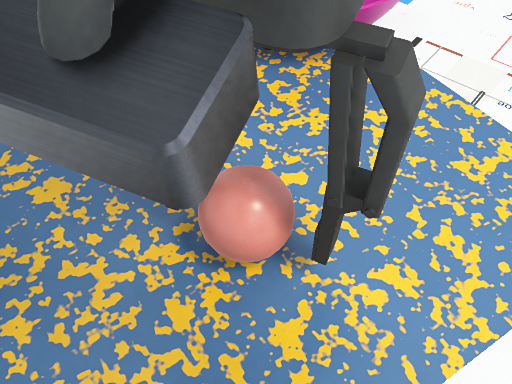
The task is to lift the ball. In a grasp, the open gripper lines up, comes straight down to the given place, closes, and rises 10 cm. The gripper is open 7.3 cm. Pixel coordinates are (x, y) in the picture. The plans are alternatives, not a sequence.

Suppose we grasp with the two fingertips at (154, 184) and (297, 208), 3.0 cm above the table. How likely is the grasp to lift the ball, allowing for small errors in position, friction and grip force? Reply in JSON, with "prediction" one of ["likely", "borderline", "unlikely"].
{"prediction": "borderline"}

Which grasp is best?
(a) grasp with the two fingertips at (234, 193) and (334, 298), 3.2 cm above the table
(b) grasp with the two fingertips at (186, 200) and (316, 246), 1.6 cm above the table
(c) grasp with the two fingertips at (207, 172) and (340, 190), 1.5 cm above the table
(b)

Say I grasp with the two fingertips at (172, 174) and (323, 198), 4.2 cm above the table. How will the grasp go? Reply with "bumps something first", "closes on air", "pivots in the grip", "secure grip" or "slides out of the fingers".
slides out of the fingers

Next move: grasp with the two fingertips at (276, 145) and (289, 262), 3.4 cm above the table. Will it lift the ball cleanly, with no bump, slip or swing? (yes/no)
no

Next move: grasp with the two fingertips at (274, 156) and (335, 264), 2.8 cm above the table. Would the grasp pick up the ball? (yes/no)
no
